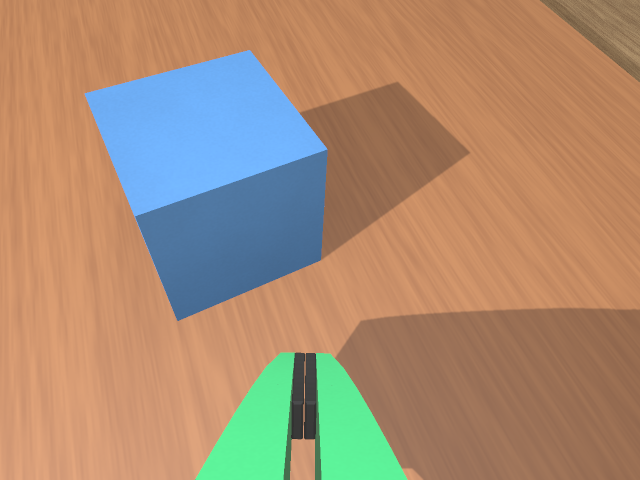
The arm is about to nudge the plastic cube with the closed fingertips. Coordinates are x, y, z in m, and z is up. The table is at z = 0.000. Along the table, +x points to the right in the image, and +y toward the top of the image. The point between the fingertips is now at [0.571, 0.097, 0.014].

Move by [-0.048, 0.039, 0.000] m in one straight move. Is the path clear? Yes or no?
No
